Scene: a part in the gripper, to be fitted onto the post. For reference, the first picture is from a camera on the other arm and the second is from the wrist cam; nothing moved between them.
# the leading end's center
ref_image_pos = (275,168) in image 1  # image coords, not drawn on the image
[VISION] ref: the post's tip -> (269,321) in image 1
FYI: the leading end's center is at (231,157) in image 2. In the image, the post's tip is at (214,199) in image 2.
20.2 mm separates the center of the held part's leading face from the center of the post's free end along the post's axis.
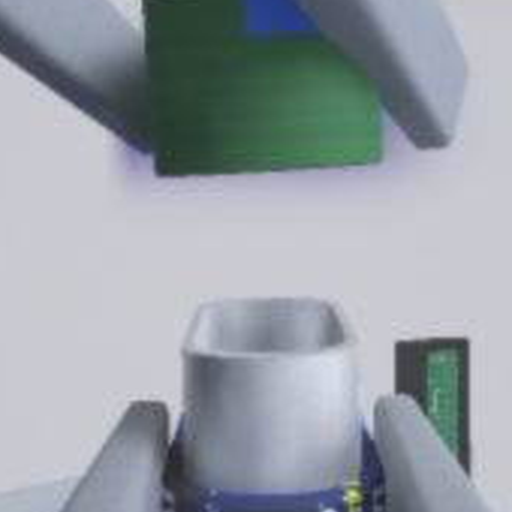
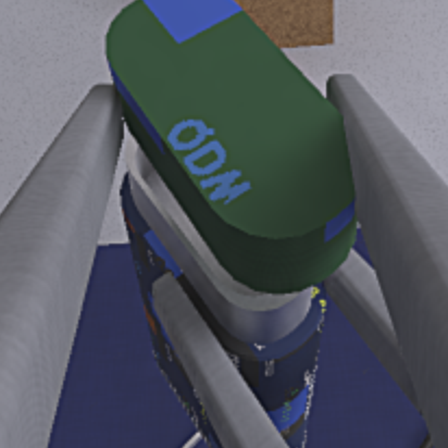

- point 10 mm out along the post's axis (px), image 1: (267,245)
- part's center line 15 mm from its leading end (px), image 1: (267,46)
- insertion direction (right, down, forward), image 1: [0.02, 0.99, 0.11]
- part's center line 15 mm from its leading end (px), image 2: (226,108)
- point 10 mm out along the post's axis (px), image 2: (213,172)
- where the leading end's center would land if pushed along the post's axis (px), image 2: (233,213)
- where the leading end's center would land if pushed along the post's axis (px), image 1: (278,327)
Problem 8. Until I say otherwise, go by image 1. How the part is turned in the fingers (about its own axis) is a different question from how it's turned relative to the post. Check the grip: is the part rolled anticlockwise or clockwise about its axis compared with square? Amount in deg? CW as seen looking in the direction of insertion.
anticlockwise, 31 degrees
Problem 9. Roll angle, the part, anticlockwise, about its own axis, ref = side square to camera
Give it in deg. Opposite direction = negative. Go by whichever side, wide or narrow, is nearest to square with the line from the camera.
-3
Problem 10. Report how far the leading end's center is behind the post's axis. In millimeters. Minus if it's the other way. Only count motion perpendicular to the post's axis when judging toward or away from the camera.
-4.7
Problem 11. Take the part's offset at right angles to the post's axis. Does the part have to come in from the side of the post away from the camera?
No
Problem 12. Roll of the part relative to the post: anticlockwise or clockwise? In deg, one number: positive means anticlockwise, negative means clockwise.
-3
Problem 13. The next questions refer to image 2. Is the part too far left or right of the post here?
right
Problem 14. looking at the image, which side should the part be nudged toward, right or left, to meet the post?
left
